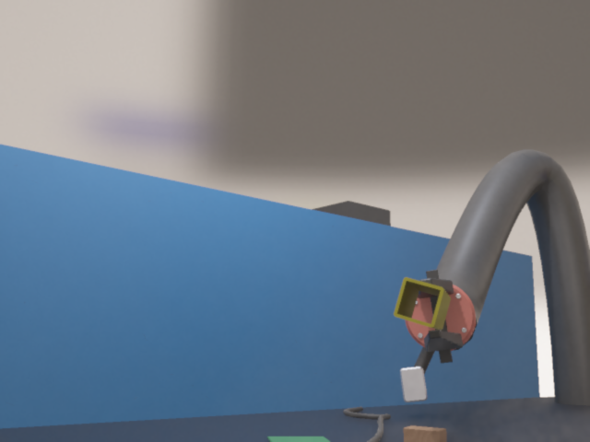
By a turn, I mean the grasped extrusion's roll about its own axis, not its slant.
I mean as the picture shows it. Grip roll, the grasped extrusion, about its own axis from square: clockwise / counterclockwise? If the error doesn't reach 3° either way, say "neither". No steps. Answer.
clockwise
